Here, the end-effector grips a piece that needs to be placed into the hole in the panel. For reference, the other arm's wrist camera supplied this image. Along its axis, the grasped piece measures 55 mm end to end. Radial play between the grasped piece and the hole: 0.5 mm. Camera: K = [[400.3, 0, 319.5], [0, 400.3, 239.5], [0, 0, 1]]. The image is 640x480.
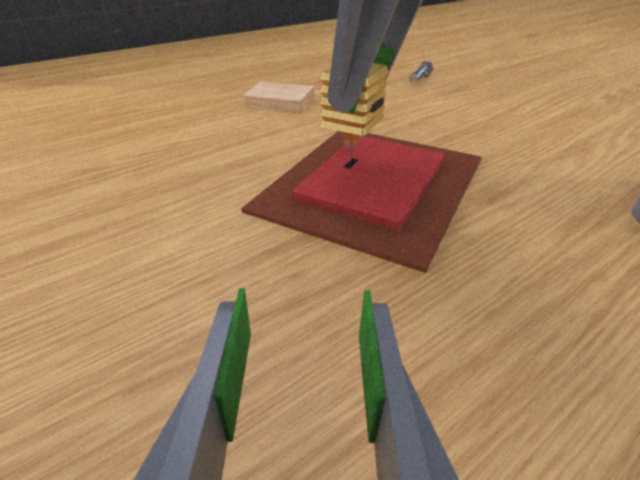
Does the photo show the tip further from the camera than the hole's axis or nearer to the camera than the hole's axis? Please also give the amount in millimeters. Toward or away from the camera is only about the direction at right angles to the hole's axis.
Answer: 0.3 mm nearer
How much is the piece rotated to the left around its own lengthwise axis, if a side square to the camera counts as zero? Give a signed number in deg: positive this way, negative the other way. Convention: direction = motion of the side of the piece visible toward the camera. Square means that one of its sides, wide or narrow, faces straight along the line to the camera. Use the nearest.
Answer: +24
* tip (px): (351, 151)
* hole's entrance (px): (351, 163)
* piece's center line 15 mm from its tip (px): (352, 130)
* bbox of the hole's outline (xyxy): [342, 157, 359, 169]
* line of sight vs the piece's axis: 64 degrees
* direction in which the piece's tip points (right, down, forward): [0.00, 0.79, 0.62]
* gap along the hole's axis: 9.7 mm
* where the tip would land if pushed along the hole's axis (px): (350, 163)
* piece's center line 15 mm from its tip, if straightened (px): (352, 130)
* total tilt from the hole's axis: 0 degrees
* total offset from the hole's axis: 0.3 mm
